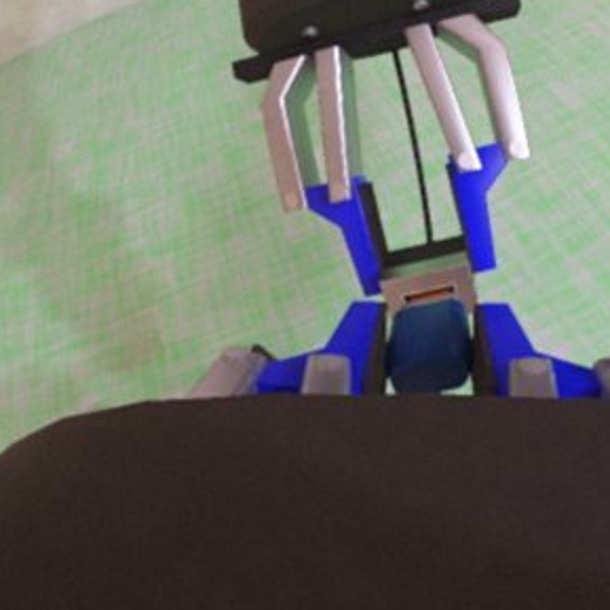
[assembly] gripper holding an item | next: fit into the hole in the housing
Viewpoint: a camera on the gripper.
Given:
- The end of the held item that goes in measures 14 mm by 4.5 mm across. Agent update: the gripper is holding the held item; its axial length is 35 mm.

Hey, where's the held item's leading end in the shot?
[430, 305]

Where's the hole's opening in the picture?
[430, 298]

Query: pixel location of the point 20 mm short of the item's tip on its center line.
[429, 342]

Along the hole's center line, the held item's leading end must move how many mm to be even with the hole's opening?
12.1 mm

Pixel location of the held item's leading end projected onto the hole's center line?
[429, 316]

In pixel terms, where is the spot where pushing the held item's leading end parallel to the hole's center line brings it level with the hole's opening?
[431, 287]

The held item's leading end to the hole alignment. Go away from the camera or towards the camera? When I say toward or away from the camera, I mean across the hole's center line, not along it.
away

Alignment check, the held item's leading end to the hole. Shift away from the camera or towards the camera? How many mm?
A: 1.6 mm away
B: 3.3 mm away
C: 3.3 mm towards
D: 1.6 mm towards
B
